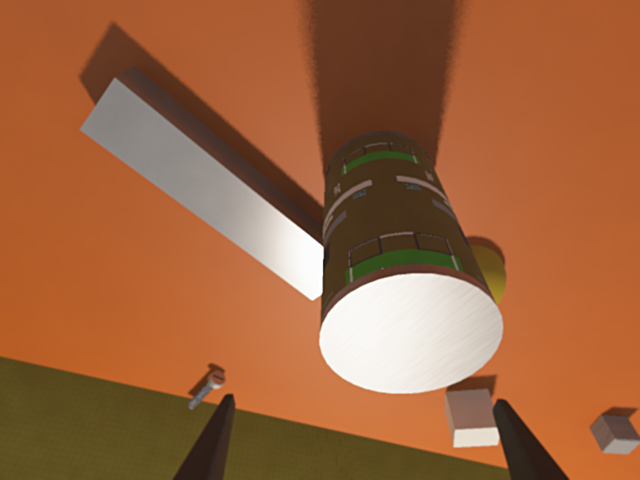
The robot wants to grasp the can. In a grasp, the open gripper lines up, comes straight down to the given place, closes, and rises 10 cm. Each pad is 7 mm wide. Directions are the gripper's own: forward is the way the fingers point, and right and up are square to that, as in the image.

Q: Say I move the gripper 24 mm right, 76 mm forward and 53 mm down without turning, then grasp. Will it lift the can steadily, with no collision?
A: No.

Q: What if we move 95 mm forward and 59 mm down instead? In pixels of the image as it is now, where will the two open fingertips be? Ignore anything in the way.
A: [282, 302] and [410, 304]

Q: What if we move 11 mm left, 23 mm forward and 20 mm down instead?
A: [223, 371] and [425, 375]

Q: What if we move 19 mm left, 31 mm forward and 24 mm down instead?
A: [208, 360] and [398, 363]

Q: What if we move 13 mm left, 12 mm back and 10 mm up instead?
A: [165, 421] and [467, 428]
